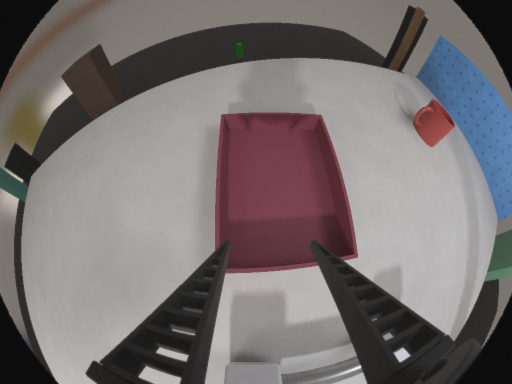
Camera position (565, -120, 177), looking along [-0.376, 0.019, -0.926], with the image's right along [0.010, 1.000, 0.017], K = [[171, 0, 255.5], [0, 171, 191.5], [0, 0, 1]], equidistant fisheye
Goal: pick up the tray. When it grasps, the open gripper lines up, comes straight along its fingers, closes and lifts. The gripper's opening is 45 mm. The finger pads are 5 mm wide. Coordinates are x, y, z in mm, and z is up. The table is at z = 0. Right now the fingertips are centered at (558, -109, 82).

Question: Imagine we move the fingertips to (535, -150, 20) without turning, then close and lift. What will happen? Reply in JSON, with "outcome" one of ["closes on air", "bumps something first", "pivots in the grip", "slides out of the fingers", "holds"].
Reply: {"outcome": "holds"}

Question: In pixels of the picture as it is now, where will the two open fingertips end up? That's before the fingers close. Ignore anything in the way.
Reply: (198, 223) and (244, 225)

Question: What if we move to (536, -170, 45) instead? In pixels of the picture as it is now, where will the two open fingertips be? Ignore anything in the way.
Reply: (168, 218) and (218, 221)

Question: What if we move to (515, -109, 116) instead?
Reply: (226, 140) and (320, 144)

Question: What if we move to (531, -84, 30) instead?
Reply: (267, 218) and (316, 217)

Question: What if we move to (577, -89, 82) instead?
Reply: (268, 277) and (343, 271)

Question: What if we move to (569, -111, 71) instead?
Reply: (229, 262) and (302, 262)

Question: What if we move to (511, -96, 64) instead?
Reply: (254, 180) and (313, 182)

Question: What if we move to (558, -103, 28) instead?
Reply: (246, 249) and (298, 248)

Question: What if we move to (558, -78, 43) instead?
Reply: (277, 247) and (330, 245)
